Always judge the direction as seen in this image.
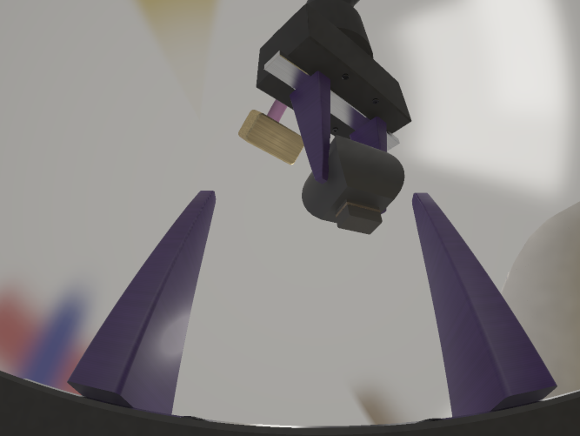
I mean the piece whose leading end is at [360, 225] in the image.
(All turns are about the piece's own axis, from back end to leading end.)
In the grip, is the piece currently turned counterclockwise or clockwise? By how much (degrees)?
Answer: counterclockwise, 17°

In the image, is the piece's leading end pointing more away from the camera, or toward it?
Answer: toward

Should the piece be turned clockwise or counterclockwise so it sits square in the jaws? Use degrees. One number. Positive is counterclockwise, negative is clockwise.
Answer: -17
